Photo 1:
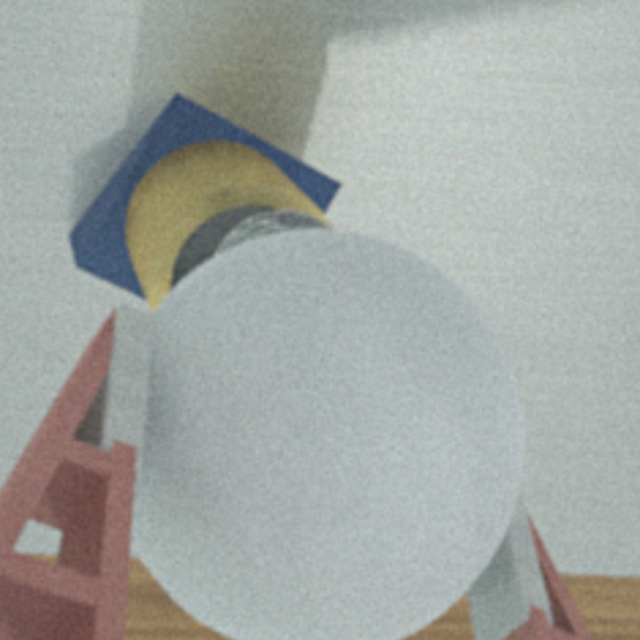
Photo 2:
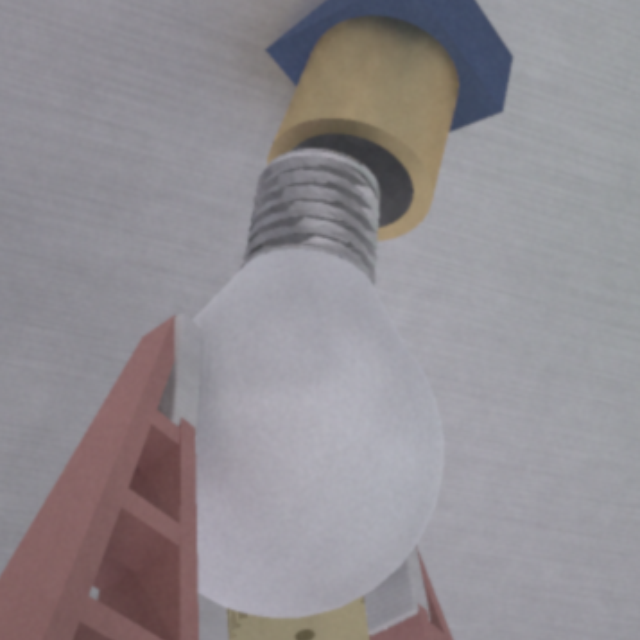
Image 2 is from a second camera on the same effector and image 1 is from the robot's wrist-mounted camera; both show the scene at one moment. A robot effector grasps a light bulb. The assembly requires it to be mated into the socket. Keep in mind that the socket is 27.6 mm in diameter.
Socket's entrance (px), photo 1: [248, 280]
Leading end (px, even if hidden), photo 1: [281, 277]
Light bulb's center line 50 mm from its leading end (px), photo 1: [311, 408]
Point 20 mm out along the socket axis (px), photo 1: [274, 320]
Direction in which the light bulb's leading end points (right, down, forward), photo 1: [-0.13, -0.25, 0.96]
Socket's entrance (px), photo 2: [348, 184]
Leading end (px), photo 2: [319, 189]
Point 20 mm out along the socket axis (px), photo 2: [324, 255]
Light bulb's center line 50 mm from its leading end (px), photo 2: [290, 407]
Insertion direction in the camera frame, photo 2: [0.26, -0.73, 0.63]
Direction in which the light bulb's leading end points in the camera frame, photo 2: [0.11, -0.77, 0.62]
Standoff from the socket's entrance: 3.5 mm
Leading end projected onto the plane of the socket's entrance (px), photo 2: [323, 177]
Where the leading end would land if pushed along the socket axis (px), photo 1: [276, 270]

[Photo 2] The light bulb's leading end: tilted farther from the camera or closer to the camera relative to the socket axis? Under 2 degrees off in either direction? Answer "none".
none

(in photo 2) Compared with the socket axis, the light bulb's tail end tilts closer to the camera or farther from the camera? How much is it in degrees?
Farther, 0.4 degrees

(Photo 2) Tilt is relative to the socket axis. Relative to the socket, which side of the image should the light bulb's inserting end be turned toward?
Right

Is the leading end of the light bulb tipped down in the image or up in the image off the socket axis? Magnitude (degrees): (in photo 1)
Up, 0.8 degrees
